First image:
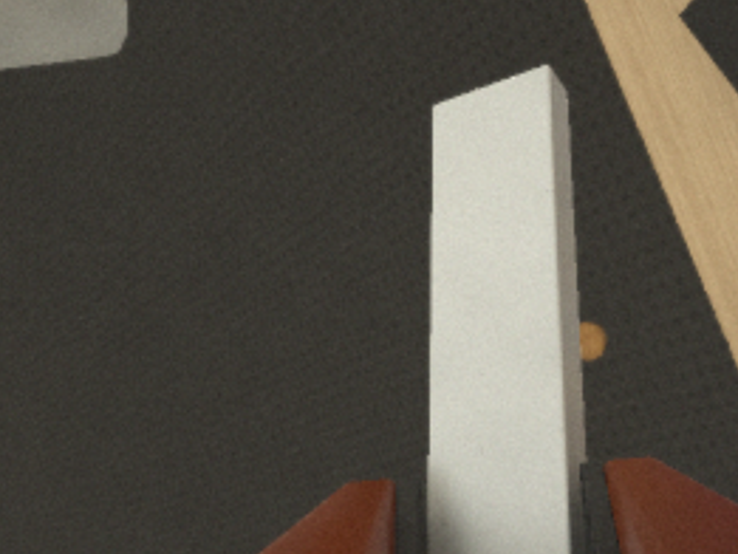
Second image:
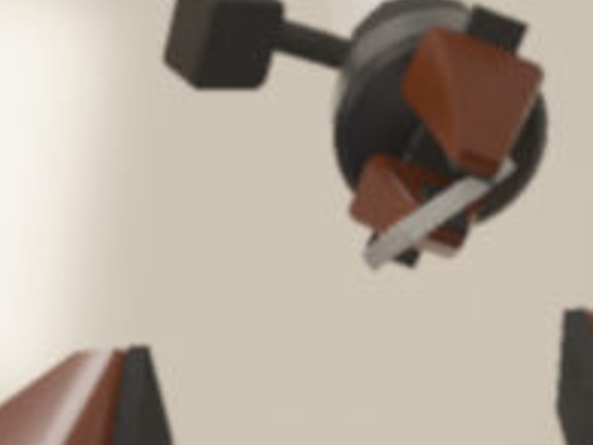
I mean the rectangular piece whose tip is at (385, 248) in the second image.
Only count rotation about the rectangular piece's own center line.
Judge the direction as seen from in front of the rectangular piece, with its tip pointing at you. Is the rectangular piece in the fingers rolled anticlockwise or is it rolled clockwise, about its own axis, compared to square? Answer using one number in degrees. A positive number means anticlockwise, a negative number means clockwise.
-24.8
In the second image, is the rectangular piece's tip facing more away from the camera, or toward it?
toward
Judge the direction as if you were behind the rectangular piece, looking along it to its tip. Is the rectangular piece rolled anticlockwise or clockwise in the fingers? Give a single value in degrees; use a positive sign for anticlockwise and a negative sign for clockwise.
24.8
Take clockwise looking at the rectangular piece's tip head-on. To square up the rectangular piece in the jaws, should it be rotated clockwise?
no
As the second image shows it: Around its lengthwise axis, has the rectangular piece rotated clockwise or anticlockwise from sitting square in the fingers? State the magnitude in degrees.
24.8 deg clockwise
